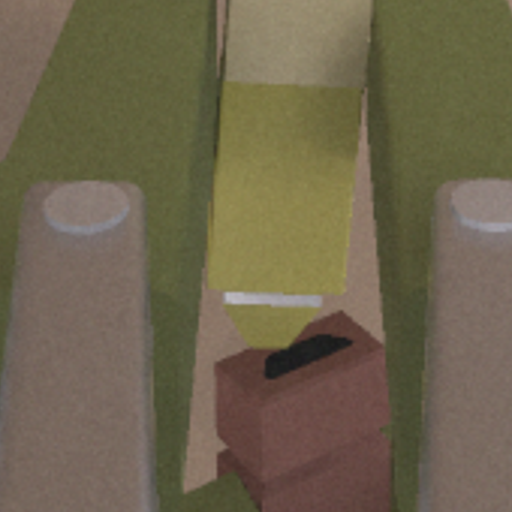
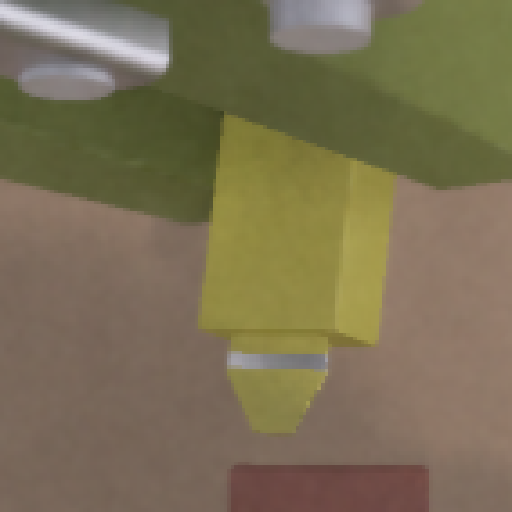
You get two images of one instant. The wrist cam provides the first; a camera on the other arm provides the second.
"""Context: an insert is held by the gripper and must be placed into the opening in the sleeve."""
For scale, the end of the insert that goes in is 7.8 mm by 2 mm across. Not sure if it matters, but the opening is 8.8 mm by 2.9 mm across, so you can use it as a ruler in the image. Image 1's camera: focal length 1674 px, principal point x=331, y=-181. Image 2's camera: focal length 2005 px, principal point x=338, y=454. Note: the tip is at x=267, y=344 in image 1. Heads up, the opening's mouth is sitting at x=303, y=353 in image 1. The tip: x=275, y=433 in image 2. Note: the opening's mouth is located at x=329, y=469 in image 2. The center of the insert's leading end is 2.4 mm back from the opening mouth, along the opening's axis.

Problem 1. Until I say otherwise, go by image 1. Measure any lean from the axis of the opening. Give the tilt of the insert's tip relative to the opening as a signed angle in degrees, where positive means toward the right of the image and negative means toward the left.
-5.2°
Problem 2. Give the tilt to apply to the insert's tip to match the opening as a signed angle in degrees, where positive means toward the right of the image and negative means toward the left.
+5.2°
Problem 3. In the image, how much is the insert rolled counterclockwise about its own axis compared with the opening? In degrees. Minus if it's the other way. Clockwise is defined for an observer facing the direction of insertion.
-30.8
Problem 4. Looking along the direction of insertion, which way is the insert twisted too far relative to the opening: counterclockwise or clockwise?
clockwise
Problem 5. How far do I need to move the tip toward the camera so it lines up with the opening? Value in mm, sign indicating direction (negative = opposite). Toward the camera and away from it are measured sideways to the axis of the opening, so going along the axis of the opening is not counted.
-2.1
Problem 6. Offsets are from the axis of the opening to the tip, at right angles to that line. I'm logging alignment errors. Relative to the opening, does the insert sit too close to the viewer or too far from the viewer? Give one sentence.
It sits too close to the viewer.
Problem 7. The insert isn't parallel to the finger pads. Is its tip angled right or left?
left
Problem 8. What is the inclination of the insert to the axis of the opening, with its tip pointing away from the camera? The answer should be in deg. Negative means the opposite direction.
-3.3
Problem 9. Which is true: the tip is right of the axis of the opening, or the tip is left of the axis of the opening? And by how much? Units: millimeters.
left, 2.9 mm
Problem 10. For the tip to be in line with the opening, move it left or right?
right
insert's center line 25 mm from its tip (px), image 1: x=292, y=59
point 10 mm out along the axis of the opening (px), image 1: x=302, y=248
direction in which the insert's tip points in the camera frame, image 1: [-0.09, 0.96, 0.25]
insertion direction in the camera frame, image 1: [0.00, 0.95, 0.31]
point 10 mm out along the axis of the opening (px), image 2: x=329, y=322
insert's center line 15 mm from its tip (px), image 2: x=301, y=215
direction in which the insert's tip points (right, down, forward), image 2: [-0.11, 0.99, -0.10]
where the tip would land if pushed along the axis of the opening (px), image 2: x=275, y=469
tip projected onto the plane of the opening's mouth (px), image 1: x=267, y=369
